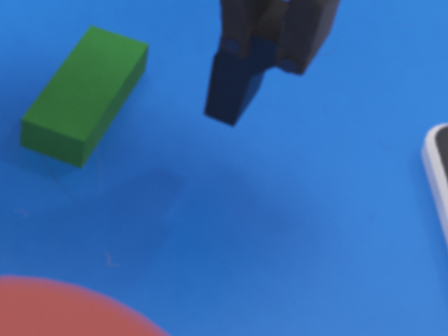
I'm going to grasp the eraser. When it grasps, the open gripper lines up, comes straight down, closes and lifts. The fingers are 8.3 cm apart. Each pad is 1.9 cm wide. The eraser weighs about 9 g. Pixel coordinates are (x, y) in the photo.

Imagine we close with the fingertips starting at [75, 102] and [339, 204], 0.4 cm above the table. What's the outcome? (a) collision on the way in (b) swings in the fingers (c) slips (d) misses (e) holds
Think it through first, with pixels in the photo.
Way in: a finger hits the eraser at [61, 103].
Answer: a
